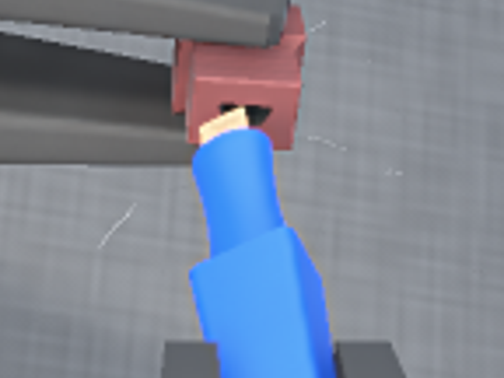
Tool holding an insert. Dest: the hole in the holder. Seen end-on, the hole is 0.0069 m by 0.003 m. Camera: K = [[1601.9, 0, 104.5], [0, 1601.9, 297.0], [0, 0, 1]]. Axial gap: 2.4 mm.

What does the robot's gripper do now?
Roll the insert 32° clockwise, as seen from its back end. Shift the insert 2.6 mm to the right and 0.5 mm away from the viewer. Then guide it straight in.
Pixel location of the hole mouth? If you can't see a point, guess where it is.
(244, 115)
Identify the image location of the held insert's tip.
(224, 123)
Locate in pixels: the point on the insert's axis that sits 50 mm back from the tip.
(270, 352)
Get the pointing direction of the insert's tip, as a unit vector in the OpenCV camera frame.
[-0.03, -0.56, 0.83]
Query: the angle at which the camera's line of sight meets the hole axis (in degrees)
27°
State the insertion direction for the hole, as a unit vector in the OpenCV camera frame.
[0.01, -0.55, 0.84]
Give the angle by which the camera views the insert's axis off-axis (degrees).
28°
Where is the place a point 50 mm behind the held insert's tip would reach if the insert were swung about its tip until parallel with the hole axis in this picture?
(252, 348)
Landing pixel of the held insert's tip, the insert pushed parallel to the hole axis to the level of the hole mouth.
(223, 114)
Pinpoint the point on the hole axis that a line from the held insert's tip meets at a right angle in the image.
(245, 123)
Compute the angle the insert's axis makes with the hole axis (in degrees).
2°
